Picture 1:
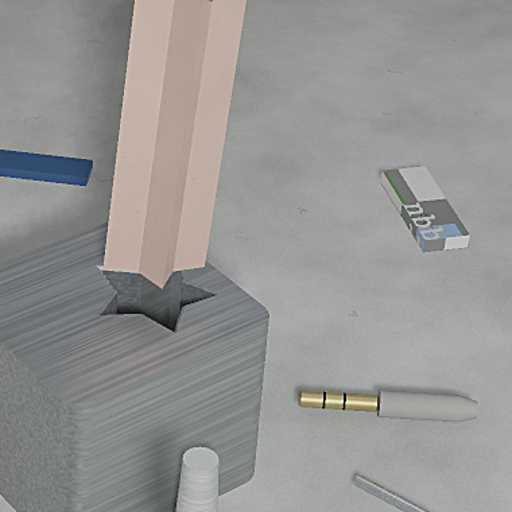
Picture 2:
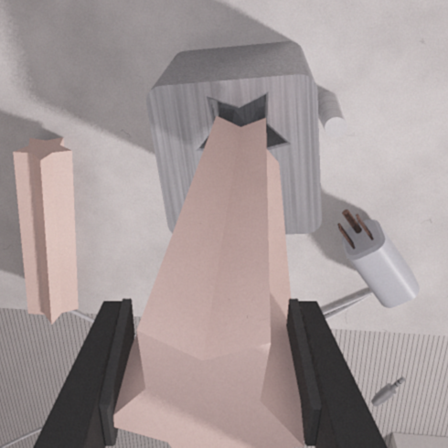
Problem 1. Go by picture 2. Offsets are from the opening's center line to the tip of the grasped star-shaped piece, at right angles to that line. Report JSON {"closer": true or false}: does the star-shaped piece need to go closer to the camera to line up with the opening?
{"closer": true}

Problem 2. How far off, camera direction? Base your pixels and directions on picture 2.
1.5 mm too far from the camera.

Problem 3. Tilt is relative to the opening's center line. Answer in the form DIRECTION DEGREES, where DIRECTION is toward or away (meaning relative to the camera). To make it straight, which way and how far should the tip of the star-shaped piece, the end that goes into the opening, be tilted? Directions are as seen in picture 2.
toward 5.6

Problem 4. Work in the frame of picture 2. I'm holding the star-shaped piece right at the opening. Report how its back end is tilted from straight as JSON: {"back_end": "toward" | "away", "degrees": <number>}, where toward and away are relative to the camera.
{"back_end": "toward", "degrees": 5.6}

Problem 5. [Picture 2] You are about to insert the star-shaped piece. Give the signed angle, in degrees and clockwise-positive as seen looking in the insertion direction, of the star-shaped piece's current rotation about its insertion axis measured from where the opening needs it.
+6.8°
